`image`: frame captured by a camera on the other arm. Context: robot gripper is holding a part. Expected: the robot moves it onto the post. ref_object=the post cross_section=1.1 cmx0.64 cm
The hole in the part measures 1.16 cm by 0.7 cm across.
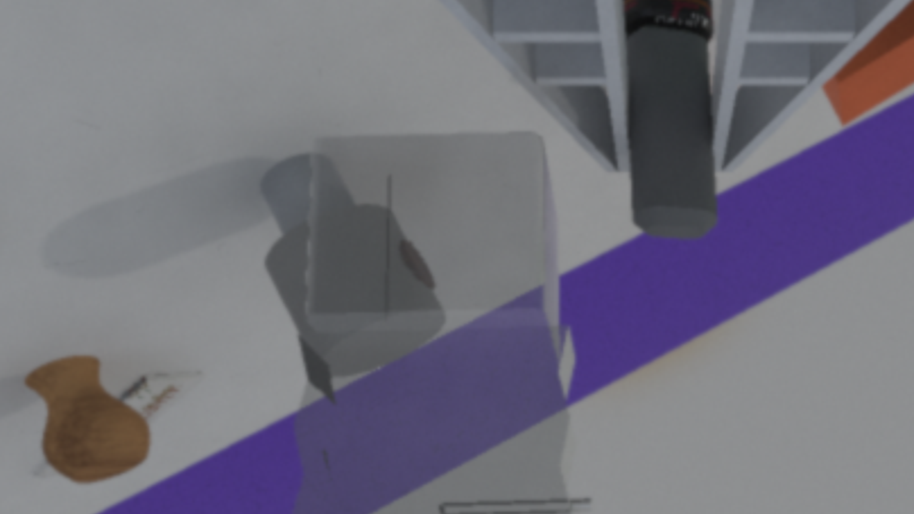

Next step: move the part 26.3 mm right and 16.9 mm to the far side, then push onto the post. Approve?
Not yet. Roll the part 12.3° clockwise, as seen from its rear end. Then make that move, and slide it straight on.
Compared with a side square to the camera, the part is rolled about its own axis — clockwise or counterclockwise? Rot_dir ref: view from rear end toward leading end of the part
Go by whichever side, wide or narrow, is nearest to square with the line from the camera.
Counterclockwise
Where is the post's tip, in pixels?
(675, 232)
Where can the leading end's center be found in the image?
(444, 182)
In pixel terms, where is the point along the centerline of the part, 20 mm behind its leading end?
(443, 361)
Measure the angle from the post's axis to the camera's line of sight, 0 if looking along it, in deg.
63.5
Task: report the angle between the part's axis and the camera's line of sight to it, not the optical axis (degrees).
59.7
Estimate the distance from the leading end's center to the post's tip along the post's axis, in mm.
2.8
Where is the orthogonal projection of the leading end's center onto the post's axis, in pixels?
(676, 253)
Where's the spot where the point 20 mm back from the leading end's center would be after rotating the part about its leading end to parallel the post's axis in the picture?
(445, 363)
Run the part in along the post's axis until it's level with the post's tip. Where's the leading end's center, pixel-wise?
(444, 157)
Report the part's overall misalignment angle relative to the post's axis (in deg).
1.3
